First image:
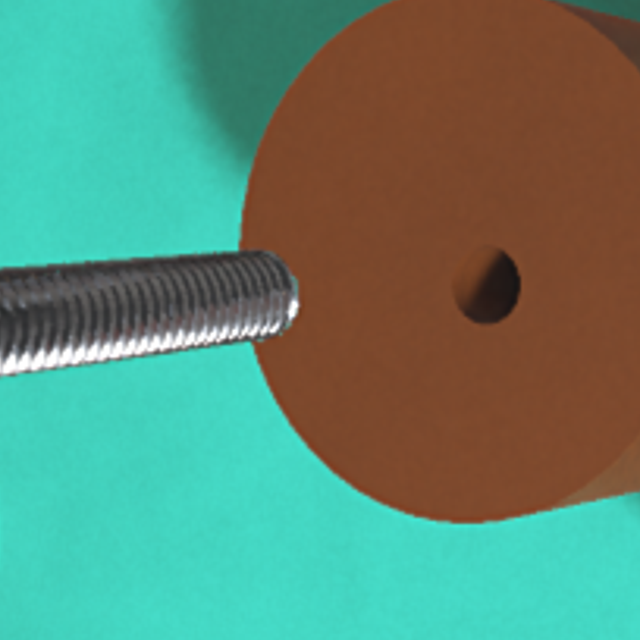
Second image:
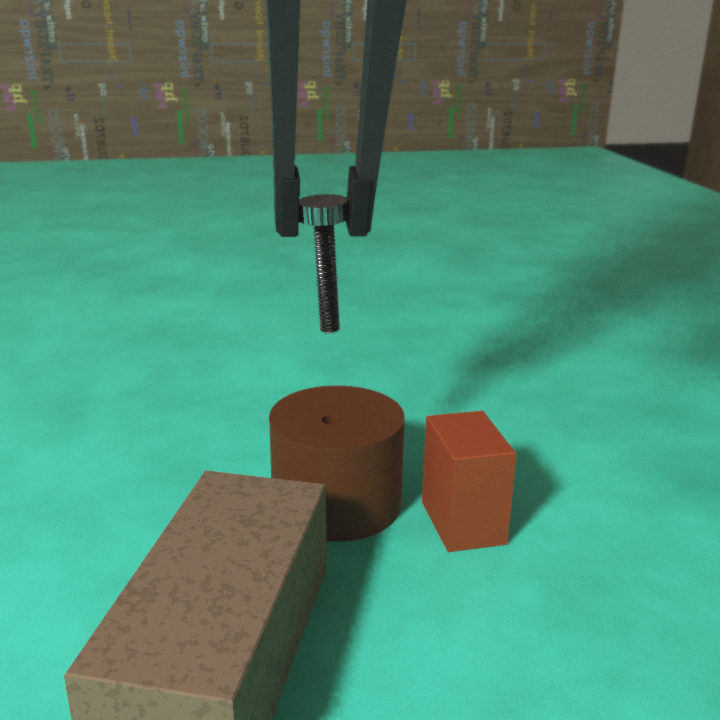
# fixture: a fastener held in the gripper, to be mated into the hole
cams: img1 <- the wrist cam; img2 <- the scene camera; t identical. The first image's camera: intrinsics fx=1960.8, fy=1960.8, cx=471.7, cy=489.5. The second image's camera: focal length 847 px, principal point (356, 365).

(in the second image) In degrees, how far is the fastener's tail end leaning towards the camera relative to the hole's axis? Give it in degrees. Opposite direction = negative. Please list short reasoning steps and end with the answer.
Tip at (330, 329)
50 mm back along its center line: (322, 204)
If it were straight, that would be at (329, 203)
The difference has a component of 1.0 px towards the camera
At about 0.65 px/mm, that's 1.0 / 0.65 = 1.5 mm
Its tail end leans asin(1.5 / 50) = 2° that way, so its tip points away from the camera
So: 2
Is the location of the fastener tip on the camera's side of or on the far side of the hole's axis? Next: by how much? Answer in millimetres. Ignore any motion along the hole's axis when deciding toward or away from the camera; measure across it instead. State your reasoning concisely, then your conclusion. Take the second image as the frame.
The second image: tip at (330, 329), hole at (331, 419)
The first image: tip at (263, 294), hole at (486, 285)
Let g be the gap along the axis, d the offset away from the second image's camera, and s the offset to the right in the second image
s ≈ -0.5 mm
In the second image it looks 35.1 mm out along the axis: 0.88 g + 0.47 d = 35.1
In the first image it looks 19.4 mm out along the axis: 0.5 g + 0.86 d - 0.1 s = 19.4
Solving: g = 40.4 mm, d = -1.0 mm
So: 1.0 mm to the camera's side
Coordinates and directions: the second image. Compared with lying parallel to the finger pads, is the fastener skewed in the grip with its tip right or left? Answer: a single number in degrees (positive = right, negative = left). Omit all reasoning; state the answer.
5
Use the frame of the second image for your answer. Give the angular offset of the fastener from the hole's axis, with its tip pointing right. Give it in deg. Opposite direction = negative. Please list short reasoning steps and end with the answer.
Tip at (330, 329)
50 mm back along its center line: (322, 204)
If it were straight, that would be at (329, 203)
The difference has a component of 7.1 px left
At about 2.73 px/mm, that's 7.1 / 2.73 = 2.6 mm
Its tail end leans asin(2.6 / 50) = 3° that way, so its tip points right
So: 3
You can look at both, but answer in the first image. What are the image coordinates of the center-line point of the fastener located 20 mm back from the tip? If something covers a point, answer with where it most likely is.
(115, 310)
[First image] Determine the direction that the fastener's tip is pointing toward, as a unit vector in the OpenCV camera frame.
[0.49, -0.15, 0.86]
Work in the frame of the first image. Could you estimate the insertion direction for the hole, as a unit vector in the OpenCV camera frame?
[0.51, -0.09, 0.86]
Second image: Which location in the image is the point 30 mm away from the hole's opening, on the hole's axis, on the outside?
(331, 352)
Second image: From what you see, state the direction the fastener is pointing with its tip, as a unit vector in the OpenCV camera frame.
[0.04, 0.90, 0.44]
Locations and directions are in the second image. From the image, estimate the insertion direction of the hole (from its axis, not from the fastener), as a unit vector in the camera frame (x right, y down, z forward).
[-0.01, 0.91, 0.41]
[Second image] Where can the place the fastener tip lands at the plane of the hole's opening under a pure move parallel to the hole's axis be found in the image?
(330, 420)
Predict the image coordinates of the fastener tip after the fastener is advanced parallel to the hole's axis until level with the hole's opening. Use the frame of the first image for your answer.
(494, 291)
